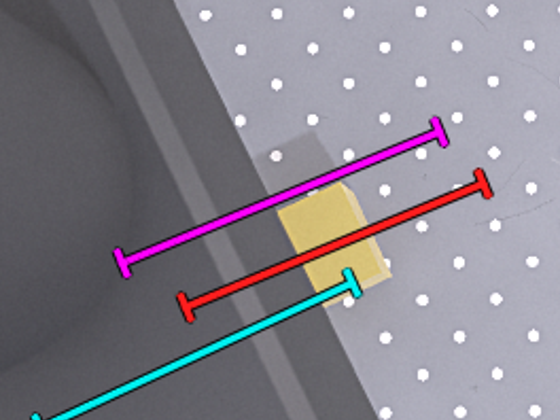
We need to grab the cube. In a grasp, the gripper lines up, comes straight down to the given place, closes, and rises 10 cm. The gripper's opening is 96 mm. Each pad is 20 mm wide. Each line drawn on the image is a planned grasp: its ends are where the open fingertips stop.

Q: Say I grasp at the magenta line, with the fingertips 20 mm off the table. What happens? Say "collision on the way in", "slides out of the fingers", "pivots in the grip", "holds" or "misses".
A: holds
